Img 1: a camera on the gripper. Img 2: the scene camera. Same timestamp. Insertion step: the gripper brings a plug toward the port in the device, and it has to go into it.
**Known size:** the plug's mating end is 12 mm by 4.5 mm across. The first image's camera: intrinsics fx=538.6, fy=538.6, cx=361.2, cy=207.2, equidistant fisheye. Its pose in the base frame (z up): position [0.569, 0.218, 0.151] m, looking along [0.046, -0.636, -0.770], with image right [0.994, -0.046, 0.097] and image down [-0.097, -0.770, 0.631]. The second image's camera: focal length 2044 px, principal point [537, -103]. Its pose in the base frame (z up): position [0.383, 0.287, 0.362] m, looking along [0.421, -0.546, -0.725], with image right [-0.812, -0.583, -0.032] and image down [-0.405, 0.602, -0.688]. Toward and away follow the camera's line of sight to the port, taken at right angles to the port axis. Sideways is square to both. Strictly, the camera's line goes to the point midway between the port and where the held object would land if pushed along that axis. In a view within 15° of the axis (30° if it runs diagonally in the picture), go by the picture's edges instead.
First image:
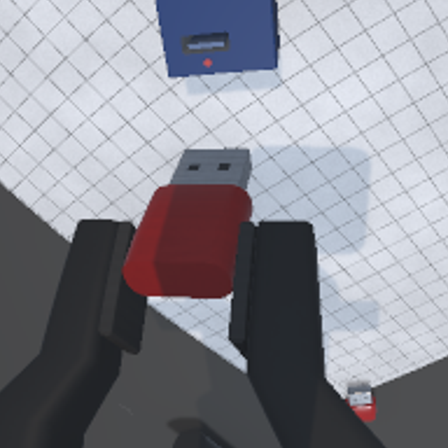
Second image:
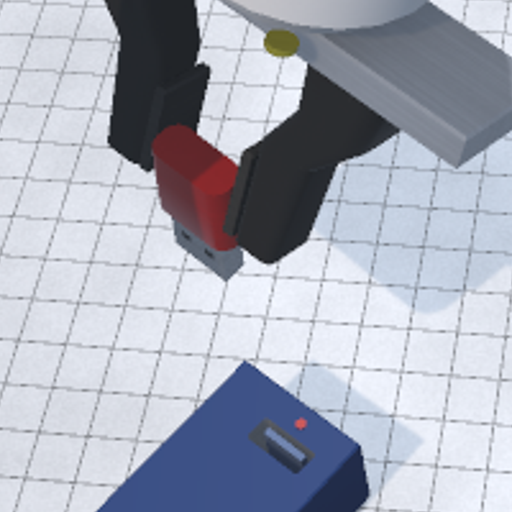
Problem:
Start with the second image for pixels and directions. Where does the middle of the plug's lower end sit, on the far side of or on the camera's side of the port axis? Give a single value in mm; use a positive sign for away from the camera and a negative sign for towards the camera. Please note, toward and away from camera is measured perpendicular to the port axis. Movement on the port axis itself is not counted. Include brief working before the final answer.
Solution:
The second image: tip at [210, 253], port at [281, 445]
The first image: tip at [218, 158], port at [205, 43]
Let g be the gap along the axis, d the offset away from the second image's camera, and s the offset to the right in the second image
s ≈ -3.7 mm
In the second image it looks 33.8 mm out along the axis: 0.5 g + 0.87 d + 0.01 s = 33.8
In the first image it looks 9.7 mm across the axis (right is positive): 1.0 d - 0.08 s = 9.7
Solving: g = 51.3 mm, d = 9.4 mm
So: 9.4

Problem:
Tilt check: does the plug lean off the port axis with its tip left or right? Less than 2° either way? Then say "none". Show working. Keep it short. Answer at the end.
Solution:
Tip at [210, 253]
20 mm back along its center line: [200, 190]
If it were straight, that would be at [191, 184]
The difference has a component of 7.3 px right
At about 6.28 px/mm, that's 7.3 / 6.28 = 1.2 mm
Its tail end leans asin(1.2 / 20) = 3° that way, so its tip points left
So: left

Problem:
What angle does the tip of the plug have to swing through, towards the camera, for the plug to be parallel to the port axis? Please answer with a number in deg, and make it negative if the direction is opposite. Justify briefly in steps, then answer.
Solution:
Tip at [210, 253]
20 mm back along its center line: [200, 190]
If it were straight, that would be at [191, 184]
The difference has a component of 7.7 px towards the camera
At about 4.94 px/mm, that's 7.7 / 4.94 = 1.6 mm
Its tail end leans asin(1.6 / 20) = 5° that way, so its tip points away from the camera
So: 5
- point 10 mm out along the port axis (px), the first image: [198, 58]
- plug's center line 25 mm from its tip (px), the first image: [183, 259]
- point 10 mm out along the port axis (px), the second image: [274, 418]
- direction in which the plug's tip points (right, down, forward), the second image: [-0.05, 0.65, 0.76]
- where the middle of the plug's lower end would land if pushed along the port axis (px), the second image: [250, 408]
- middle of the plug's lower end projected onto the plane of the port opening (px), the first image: [243, 47]

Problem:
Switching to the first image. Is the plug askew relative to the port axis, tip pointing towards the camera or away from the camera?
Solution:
towards

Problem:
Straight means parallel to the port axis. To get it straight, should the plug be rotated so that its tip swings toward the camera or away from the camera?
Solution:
Away from the camera
